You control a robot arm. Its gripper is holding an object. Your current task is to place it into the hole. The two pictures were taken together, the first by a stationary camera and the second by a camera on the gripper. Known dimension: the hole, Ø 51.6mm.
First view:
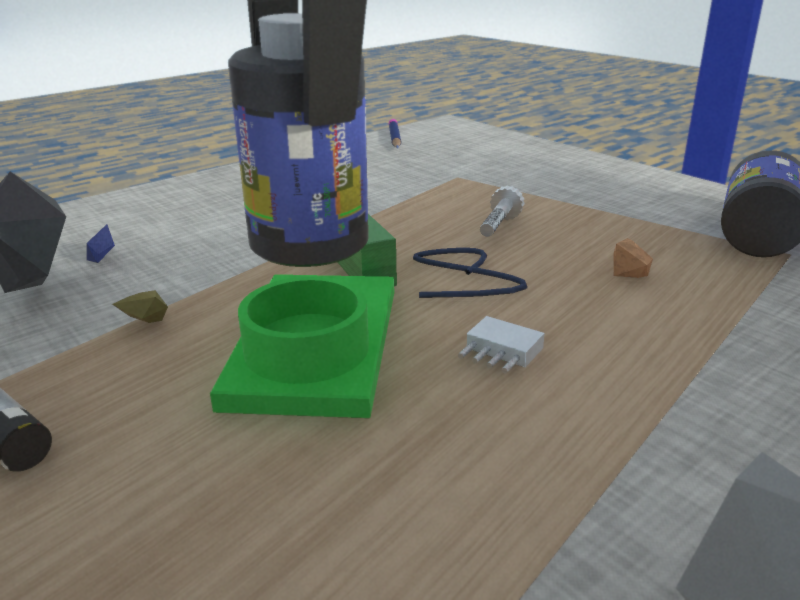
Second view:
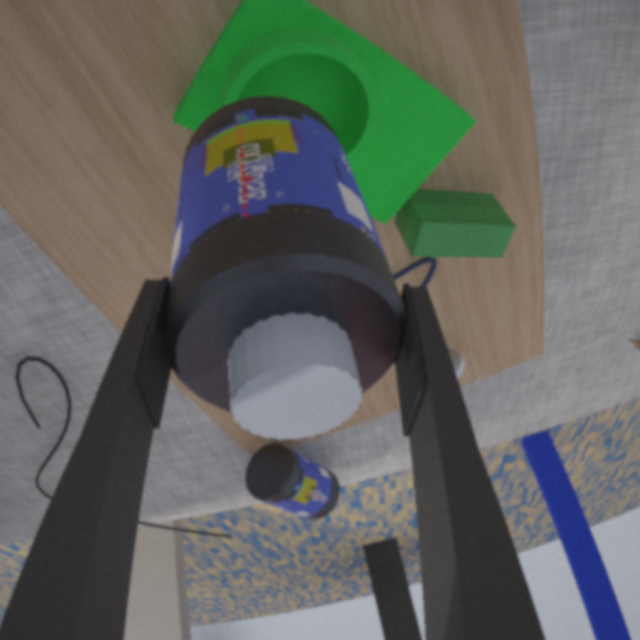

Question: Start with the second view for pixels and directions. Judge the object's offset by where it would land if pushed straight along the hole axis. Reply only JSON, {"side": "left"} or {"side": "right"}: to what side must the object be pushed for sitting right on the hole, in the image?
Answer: {"side": "right"}
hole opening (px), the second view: (302, 116)
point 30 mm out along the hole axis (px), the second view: (317, 152)
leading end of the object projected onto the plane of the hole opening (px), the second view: (253, 117)
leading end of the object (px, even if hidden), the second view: (263, 166)
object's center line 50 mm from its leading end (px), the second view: (277, 270)
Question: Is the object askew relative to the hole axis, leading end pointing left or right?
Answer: right
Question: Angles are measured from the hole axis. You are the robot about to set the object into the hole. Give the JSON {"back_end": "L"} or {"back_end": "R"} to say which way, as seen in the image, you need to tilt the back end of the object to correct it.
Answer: {"back_end": "R"}
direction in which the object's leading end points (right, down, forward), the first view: [0.00, 0.87, 0.50]
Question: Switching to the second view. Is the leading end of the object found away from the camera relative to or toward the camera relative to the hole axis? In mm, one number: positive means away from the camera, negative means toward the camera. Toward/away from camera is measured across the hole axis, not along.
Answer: -5.8
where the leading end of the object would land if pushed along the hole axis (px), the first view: (316, 322)
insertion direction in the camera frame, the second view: [-0.17, -0.75, 0.64]
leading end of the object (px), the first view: (309, 242)
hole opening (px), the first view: (302, 304)
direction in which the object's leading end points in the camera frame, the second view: [-0.14, -0.76, 0.64]
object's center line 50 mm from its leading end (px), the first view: (301, 124)
